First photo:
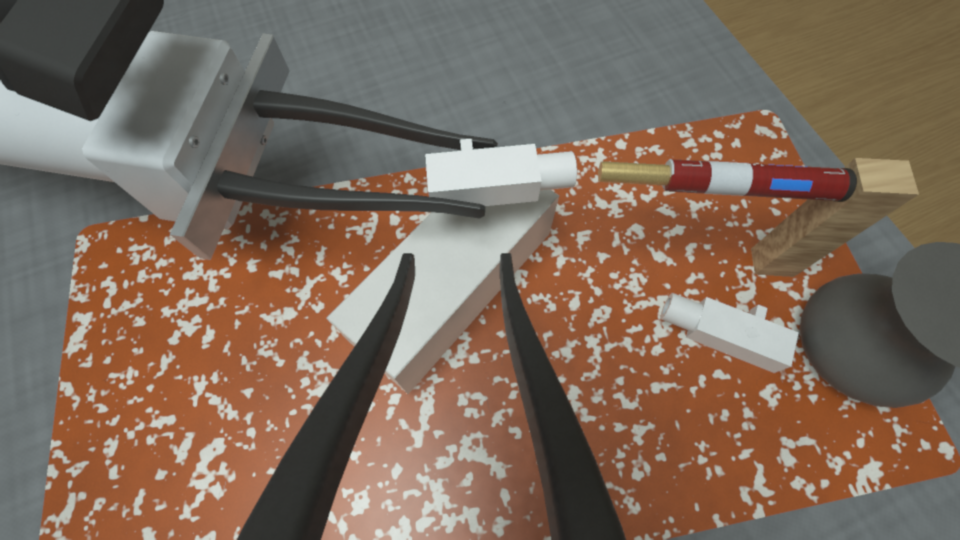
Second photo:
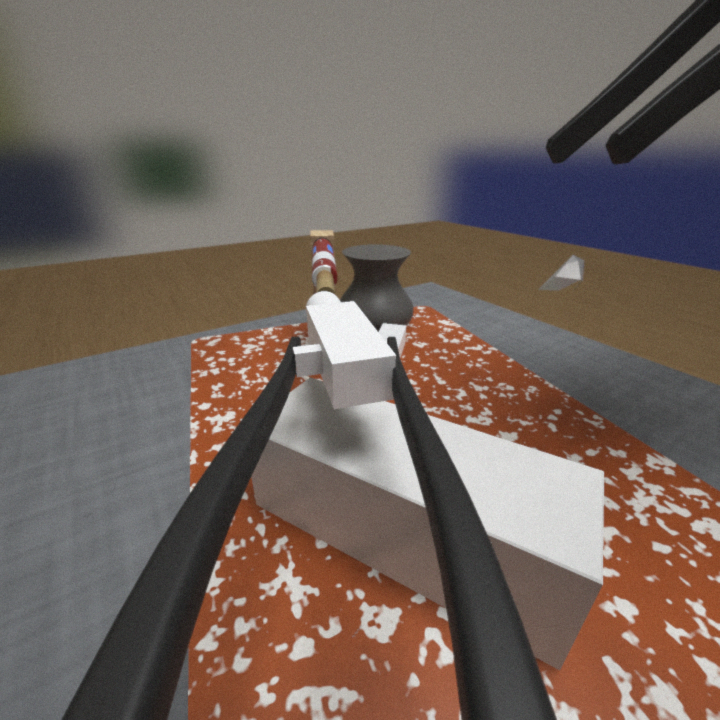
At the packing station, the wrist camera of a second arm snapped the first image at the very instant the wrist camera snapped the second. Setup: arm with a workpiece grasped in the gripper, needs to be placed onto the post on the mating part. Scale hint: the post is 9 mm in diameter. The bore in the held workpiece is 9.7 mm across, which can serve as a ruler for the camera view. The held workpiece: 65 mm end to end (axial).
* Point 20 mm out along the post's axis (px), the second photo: (327, 311)
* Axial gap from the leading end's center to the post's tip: 12 mm

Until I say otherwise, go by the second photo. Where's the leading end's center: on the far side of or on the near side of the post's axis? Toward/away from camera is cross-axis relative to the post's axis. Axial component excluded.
Far side

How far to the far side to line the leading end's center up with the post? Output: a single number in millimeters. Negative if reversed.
-2
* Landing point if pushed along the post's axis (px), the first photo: (599, 170)
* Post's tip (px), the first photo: (600, 171)
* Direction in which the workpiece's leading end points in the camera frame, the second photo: [-0.27, -0.46, 0.85]
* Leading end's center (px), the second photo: (323, 308)

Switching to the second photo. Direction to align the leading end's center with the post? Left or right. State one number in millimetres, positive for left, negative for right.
-2

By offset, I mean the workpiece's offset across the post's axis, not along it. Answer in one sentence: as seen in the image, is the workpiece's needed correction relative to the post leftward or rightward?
Its needed correction is rightward.
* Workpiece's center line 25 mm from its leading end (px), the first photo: (517, 174)
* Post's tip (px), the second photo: (326, 296)
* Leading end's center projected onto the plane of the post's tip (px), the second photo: (323, 299)
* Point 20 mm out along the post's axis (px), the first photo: (554, 169)
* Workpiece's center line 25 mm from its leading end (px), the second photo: (335, 330)
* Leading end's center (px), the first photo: (572, 169)
